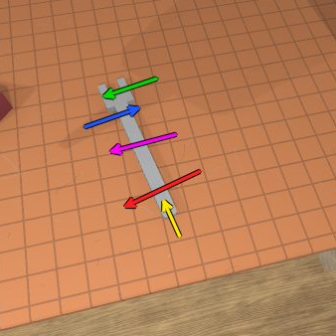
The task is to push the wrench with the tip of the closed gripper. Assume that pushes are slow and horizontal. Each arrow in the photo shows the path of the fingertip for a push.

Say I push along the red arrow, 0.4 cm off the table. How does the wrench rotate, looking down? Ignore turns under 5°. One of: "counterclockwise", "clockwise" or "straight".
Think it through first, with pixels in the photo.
The push goes from (199, 171) to (126, 206).
In the photo, it goes mostly left.
The center of mass is at (135, 138).
The push's line passes below the center of mass.
Pushing left, below the center of mass, turns it clockwise.
Answer: clockwise
